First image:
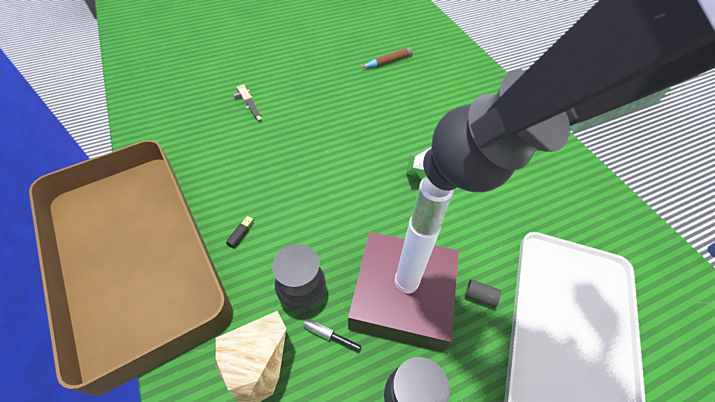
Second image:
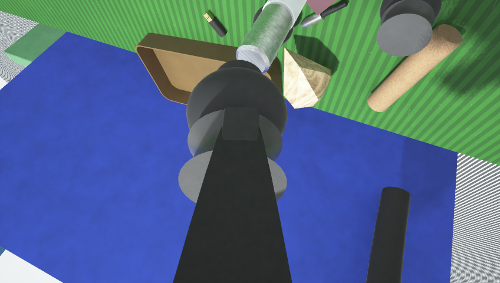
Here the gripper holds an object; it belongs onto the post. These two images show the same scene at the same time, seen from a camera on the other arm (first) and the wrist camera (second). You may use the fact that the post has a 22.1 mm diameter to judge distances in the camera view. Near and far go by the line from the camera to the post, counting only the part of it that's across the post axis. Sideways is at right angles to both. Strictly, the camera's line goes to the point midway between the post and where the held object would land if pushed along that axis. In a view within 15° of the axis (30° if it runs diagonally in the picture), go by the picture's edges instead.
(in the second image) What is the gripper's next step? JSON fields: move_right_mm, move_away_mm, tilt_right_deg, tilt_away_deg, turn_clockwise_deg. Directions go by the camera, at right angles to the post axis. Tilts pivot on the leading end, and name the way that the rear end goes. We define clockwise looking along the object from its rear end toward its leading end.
{"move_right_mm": 0.1, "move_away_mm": 0.0, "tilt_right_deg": -15, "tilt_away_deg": 23, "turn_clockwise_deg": 0}
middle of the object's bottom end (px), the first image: (442, 168)
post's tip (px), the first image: (437, 186)
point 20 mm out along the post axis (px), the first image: (443, 165)
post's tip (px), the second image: (251, 62)
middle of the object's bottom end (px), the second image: (239, 82)
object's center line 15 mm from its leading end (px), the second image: (238, 98)
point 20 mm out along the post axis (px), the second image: (237, 86)
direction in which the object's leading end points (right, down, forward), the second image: [0.01, -0.71, 0.70]
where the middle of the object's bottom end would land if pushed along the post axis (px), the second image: (251, 62)
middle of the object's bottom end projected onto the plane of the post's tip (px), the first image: (437, 185)
